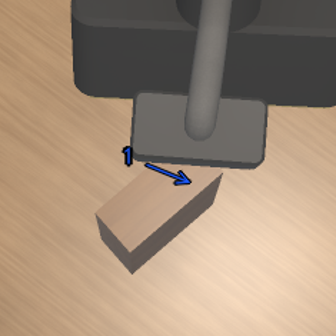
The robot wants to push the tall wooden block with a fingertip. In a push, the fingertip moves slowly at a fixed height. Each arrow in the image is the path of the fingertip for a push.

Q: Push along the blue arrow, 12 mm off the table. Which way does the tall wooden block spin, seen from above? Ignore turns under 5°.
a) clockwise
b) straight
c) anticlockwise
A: a
